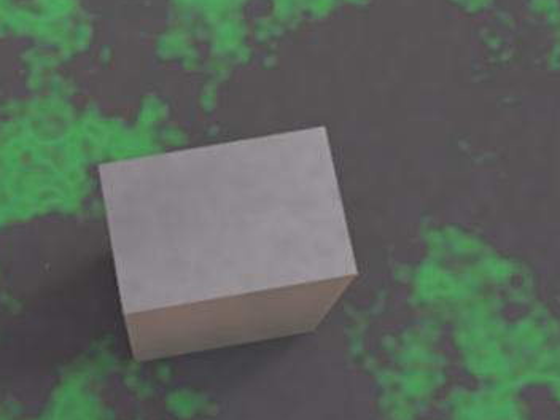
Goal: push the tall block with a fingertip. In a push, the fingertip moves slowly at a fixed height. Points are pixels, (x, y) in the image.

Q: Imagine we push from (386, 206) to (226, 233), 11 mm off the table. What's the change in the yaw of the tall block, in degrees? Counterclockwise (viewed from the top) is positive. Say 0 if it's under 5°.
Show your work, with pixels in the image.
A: In the image, it goes mostly left.
The center of mass is at (218, 258). Projected to the push's height, it's at (215, 279).
The push's line passes above the center of mass.
Pushing left, above the center of mass, turns it counterclockwise.
Answer: 14
